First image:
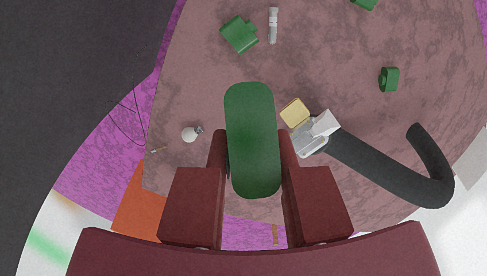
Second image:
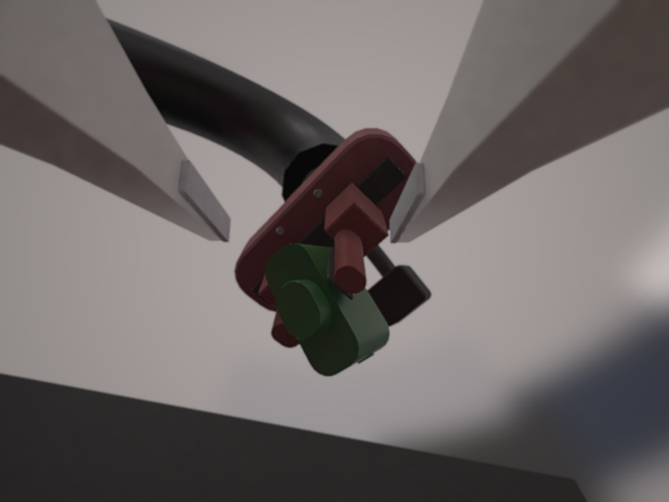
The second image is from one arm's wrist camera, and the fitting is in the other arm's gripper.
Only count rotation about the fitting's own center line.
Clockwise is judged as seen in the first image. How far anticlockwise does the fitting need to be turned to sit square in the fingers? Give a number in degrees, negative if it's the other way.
-6
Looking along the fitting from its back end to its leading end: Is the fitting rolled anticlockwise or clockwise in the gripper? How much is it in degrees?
Anticlockwise, 6 deg
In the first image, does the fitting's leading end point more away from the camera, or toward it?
Away
